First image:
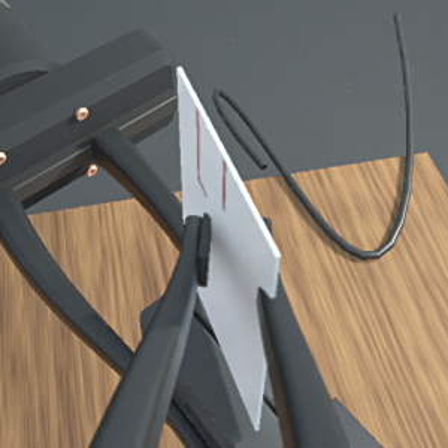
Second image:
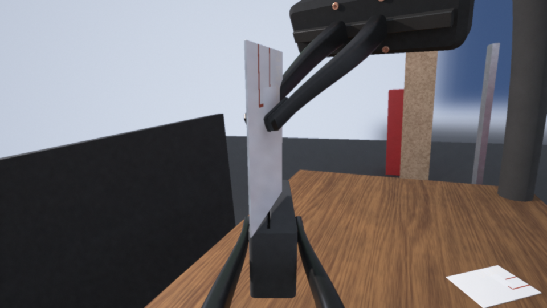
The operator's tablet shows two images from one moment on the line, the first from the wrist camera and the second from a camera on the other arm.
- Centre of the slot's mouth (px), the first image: [241, 368]
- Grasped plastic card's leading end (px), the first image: [218, 338]
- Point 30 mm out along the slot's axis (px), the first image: [246, 321]
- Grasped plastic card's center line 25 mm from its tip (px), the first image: [219, 295]
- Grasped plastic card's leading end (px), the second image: [268, 211]
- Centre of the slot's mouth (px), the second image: [269, 204]
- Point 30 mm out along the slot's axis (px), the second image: [269, 156]
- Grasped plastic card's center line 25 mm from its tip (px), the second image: [268, 168]
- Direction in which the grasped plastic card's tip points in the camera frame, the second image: [0.00, 0.97, 0.26]
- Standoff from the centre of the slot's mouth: 1.1 mm
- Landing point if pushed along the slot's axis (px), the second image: [268, 212]
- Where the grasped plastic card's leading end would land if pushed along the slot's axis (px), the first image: [218, 339]
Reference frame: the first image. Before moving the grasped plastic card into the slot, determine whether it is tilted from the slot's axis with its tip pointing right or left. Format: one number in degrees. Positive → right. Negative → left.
+1.3
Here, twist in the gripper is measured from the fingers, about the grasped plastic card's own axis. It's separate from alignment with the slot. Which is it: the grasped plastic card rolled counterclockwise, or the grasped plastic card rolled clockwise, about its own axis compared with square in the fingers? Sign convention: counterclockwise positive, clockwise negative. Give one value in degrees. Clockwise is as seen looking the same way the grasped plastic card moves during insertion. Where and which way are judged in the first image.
+24.4
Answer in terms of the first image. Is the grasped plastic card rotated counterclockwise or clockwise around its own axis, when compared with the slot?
Clockwise
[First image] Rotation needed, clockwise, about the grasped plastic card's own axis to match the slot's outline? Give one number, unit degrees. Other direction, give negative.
-16.9
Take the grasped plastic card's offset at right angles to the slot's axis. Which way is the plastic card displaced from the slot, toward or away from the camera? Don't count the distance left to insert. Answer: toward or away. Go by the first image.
away
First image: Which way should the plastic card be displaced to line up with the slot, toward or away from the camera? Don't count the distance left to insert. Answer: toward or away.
toward
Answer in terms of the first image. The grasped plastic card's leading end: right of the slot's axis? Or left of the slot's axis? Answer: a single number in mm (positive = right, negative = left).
-7.3
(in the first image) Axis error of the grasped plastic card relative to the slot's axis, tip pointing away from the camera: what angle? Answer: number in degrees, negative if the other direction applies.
-1.5
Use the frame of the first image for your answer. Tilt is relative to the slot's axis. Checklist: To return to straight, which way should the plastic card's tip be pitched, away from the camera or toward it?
The tip should be pitched 1.5° away from the camera.
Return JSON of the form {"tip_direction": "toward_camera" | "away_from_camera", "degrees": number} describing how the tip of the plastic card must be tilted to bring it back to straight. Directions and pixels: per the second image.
{"tip_direction": "toward_camera", "degrees": 2.0}
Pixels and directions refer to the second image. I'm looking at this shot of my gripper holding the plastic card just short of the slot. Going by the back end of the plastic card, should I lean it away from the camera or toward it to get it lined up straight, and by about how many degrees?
Away from the camera, 2.0°
